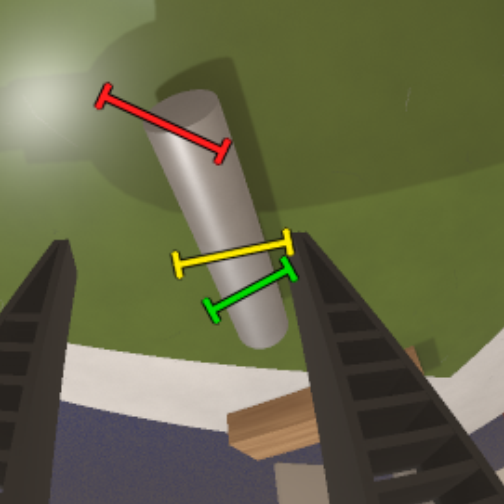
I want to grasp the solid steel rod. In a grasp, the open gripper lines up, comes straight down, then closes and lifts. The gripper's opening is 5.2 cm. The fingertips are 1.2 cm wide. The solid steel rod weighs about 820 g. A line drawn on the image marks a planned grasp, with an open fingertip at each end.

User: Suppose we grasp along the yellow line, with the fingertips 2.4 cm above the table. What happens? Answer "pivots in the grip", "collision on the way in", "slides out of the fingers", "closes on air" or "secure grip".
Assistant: slides out of the fingers
